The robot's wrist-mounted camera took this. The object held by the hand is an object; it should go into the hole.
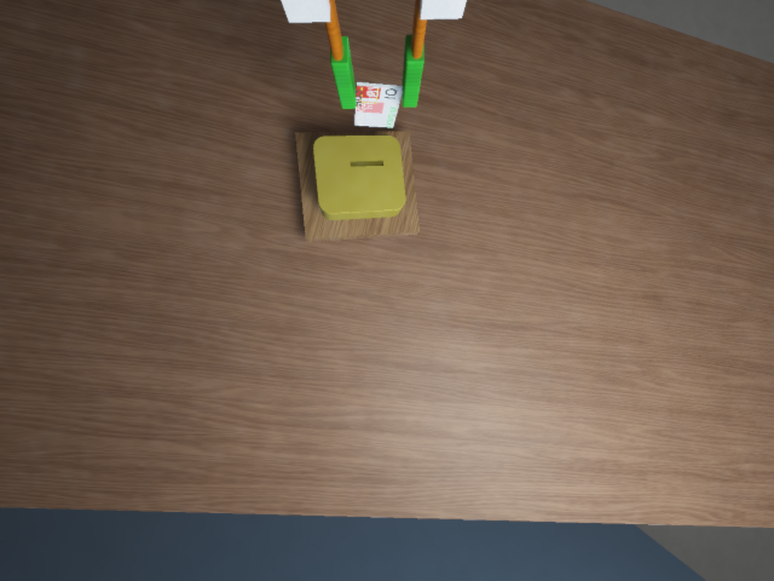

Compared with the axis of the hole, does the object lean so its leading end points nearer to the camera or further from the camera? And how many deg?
0°
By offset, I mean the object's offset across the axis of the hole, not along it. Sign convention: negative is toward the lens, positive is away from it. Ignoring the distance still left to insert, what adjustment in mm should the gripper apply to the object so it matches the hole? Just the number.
-4
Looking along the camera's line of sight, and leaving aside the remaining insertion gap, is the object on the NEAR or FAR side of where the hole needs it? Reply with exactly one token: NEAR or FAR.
FAR
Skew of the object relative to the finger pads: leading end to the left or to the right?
left
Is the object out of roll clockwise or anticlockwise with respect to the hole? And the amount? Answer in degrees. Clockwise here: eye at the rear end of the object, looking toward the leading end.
4° clockwise
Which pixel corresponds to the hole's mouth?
(367, 163)
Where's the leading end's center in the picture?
(373, 125)
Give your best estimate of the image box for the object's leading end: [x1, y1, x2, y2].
[354, 122, 392, 127]
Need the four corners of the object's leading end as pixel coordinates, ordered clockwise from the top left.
(354, 122), (392, 124), (392, 127), (354, 125)
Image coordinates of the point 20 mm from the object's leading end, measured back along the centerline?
(377, 102)
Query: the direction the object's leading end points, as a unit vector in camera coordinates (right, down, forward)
[-0.15, 0.03, 0.99]
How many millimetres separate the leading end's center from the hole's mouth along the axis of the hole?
43 mm
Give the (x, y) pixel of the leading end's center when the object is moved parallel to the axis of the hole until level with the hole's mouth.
(368, 159)
